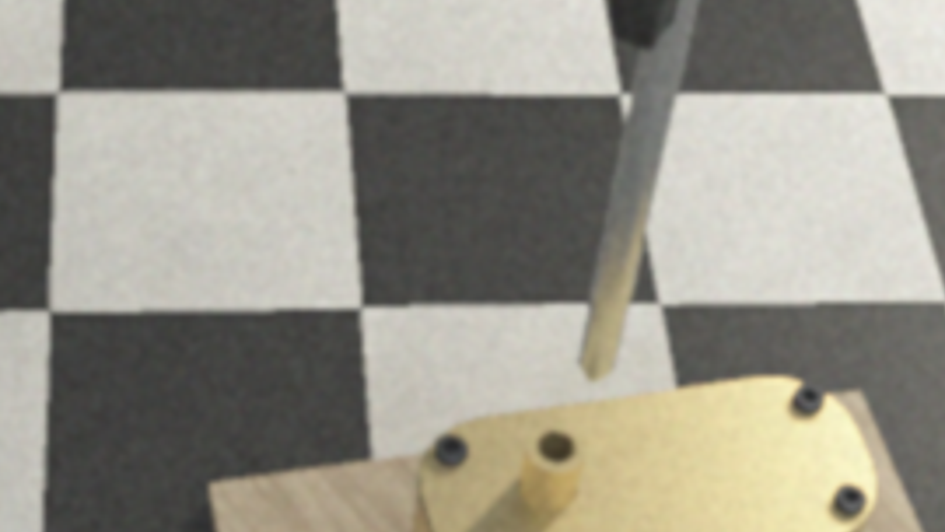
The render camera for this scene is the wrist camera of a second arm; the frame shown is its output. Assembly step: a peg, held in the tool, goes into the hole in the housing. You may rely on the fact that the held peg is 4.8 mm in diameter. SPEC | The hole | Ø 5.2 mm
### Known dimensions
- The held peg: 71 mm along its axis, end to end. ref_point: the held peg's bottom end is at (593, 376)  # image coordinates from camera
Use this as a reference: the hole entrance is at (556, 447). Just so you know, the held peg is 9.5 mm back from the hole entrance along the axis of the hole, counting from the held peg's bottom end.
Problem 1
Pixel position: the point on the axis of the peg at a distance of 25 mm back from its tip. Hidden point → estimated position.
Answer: (622, 240)

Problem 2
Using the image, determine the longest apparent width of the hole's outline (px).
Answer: 40

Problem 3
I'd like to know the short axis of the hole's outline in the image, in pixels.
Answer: 32

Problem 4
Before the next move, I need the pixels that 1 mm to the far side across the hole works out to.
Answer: 6.2

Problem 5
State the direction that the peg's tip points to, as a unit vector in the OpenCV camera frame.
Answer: [-0.10, 0.57, 0.82]

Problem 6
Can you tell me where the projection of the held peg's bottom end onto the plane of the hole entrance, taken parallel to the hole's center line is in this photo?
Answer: (584, 422)

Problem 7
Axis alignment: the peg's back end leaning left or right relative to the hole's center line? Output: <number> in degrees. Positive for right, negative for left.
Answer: 0

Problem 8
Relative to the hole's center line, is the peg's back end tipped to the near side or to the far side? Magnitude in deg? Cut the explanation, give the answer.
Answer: 0°

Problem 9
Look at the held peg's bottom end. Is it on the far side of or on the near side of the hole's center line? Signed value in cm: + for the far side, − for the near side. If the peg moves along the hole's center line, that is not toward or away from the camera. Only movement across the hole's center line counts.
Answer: +0.5

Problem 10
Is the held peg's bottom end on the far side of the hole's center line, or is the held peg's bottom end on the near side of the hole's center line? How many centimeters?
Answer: 0.5 cm to the far side

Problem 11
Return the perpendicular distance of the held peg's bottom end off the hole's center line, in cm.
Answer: 0.6
